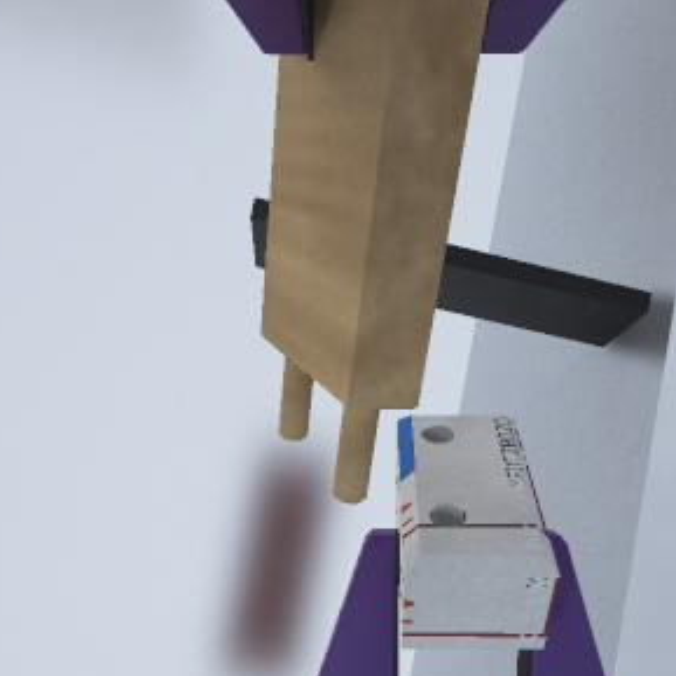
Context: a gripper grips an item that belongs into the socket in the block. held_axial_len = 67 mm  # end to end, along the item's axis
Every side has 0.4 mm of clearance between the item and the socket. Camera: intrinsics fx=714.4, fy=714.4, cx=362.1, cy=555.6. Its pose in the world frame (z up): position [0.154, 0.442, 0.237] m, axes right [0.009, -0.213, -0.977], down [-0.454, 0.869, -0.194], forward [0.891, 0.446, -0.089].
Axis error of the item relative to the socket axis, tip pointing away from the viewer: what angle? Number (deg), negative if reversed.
-13
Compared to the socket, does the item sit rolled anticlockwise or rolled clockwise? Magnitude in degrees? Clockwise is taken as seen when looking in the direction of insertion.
Anticlockwise, 23°
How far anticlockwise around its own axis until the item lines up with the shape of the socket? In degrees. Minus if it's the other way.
-23
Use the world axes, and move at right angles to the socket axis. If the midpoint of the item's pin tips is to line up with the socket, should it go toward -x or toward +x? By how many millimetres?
+x, 10 mm
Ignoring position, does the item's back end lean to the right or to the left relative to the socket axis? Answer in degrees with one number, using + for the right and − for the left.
+8
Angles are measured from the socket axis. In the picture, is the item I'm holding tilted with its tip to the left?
Yes
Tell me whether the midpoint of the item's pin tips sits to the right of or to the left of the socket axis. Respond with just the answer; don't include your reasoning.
Left
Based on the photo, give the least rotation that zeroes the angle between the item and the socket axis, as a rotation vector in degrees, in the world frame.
[-8, -1, -13]
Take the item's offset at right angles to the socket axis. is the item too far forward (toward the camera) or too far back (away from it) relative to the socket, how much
too far forward, 10 mm
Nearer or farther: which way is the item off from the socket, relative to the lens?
Nearer
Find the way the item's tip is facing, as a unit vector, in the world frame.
[0.01, 1.00, -0.08]
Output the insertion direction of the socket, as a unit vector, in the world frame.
[0.24, 0.95, -0.21]
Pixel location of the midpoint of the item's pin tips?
(318, 465)
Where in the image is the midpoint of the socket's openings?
(442, 471)
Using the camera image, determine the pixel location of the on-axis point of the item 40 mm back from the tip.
(357, 117)
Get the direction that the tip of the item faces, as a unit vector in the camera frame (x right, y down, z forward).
[-0.13, 0.88, 0.46]
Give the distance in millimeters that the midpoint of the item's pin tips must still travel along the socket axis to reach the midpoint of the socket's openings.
8 mm
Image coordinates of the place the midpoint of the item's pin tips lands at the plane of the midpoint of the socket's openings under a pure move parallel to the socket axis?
(320, 511)
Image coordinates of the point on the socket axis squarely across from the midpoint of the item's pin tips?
(446, 427)
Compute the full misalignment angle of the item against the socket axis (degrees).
15°
